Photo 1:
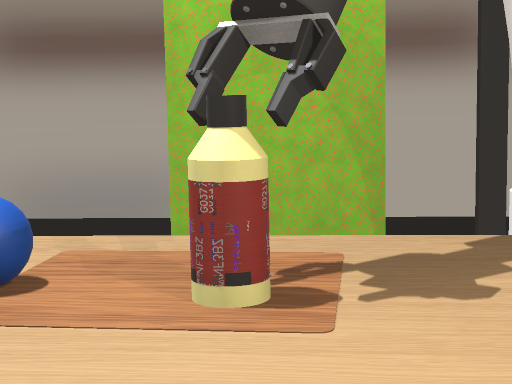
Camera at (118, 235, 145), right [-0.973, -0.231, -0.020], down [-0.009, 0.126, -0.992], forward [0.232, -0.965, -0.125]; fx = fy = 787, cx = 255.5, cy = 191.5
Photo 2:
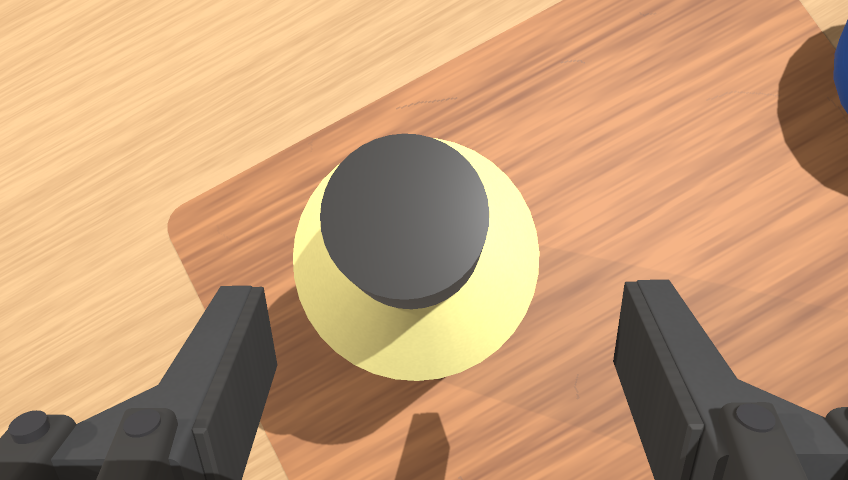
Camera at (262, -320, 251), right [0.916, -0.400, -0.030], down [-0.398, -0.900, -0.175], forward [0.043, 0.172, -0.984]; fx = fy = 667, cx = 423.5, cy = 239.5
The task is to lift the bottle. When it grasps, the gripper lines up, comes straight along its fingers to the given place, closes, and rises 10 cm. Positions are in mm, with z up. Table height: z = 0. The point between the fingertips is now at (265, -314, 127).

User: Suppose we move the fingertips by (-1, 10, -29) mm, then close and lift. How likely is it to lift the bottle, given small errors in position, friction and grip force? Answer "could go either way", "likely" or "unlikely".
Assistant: could go either way
